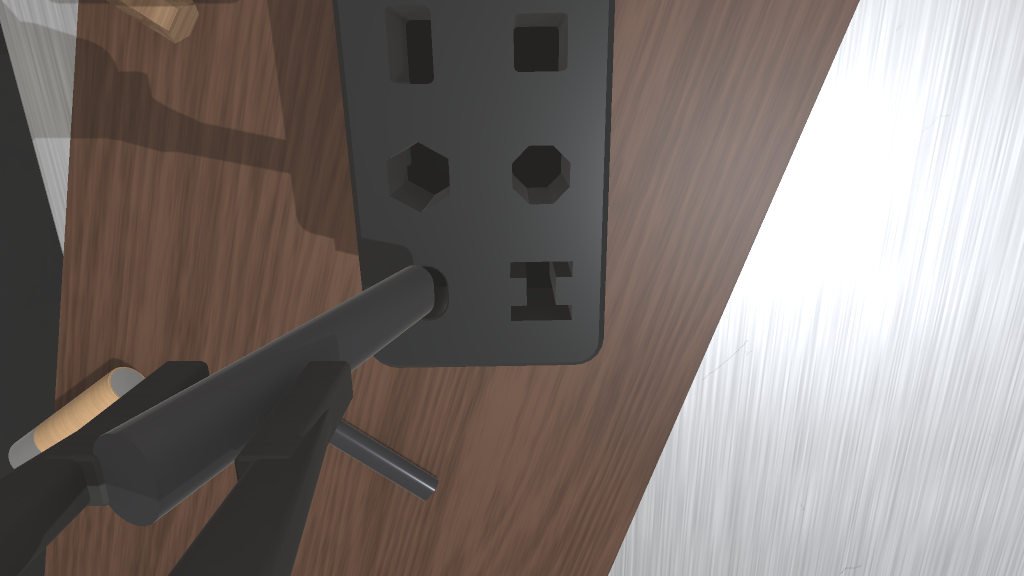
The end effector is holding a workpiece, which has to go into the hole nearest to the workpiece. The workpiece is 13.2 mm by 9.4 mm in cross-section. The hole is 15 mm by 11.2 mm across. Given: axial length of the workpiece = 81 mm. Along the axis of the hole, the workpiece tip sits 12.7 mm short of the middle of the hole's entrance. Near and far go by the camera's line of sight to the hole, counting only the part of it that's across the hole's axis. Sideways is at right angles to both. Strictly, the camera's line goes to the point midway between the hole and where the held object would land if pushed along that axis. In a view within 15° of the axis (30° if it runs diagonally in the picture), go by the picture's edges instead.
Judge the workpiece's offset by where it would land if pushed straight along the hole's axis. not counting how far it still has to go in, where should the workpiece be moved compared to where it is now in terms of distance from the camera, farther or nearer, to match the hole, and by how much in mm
farther, 4.4 mm

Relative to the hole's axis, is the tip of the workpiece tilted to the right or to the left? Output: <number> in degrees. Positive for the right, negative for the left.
16

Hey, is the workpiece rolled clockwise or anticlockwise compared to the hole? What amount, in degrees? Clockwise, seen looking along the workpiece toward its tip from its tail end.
1° clockwise

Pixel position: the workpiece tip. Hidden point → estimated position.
(416, 290)

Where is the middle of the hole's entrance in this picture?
(426, 293)

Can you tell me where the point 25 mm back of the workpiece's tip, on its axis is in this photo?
(364, 325)

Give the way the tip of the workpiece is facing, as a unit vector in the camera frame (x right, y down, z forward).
[0.30, -0.29, 0.91]

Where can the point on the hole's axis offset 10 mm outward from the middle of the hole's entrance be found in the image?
(421, 306)

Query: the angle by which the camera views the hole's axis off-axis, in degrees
20

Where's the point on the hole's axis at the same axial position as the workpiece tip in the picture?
(419, 309)

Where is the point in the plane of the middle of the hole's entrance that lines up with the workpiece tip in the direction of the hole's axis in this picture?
(424, 275)

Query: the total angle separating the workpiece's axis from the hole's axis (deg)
17

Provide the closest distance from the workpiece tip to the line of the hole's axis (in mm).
5.1
